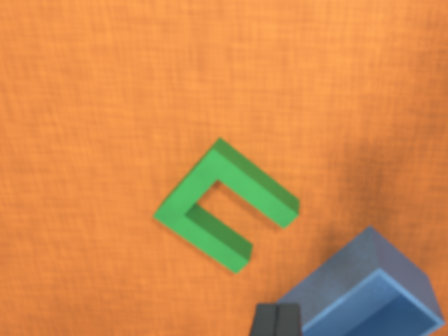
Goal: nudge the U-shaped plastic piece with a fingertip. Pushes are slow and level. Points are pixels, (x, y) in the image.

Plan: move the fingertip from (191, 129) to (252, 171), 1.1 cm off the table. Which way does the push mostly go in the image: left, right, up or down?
right

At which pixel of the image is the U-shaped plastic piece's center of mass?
(221, 202)

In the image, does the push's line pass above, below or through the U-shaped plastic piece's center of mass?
Above it

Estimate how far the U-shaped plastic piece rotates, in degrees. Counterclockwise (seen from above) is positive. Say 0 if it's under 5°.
-36
